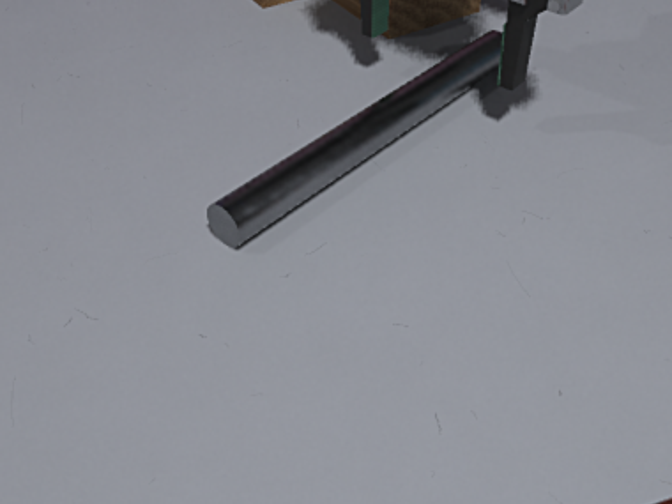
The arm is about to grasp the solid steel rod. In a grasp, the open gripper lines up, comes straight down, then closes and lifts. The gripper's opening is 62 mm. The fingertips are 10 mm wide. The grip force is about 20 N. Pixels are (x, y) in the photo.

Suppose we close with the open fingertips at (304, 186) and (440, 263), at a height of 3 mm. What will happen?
A finger hits the solid steel rod on the way in.
